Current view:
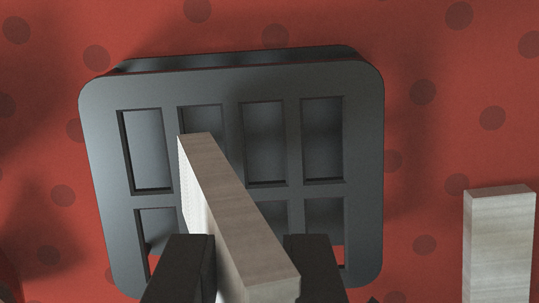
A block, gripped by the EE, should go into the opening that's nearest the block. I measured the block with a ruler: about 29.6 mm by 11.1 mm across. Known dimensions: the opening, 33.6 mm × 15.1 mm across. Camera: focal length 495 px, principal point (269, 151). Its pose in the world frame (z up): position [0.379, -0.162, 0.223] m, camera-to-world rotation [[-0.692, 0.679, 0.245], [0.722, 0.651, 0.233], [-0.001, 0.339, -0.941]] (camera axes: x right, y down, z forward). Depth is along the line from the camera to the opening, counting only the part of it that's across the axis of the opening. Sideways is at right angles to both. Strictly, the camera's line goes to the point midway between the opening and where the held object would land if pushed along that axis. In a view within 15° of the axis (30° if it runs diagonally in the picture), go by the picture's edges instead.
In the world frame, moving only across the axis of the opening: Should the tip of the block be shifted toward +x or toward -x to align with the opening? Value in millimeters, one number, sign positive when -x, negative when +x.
2
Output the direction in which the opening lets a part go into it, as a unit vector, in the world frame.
[0.00, 0.00, -1.00]
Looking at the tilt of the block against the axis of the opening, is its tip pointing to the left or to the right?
Left
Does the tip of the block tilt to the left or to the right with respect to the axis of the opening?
Left
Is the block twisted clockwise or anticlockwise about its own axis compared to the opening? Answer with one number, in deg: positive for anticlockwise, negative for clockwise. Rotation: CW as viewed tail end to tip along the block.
-4
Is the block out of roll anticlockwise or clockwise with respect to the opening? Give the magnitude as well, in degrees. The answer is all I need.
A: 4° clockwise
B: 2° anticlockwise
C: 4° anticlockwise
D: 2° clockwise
A
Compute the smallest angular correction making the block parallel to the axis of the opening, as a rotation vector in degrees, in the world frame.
[14, 11, 0]
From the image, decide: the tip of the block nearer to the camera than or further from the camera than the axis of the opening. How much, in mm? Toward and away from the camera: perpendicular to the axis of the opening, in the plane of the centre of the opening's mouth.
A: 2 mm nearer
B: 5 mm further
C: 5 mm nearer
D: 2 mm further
D
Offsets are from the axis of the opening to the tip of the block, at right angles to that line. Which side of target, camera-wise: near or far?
Far.
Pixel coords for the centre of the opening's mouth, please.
(204, 149)
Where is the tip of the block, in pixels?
(195, 172)
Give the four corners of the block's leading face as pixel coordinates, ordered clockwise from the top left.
(178, 135), (207, 132), (210, 205), (183, 209)
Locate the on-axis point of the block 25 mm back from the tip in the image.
(209, 203)
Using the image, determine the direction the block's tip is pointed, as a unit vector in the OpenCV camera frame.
[-0.31, -0.35, 0.88]
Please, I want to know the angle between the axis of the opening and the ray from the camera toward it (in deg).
21
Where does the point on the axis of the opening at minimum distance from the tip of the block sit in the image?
(198, 167)
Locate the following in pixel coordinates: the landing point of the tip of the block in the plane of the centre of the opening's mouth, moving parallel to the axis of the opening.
(202, 153)
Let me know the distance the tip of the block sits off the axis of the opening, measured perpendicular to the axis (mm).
2
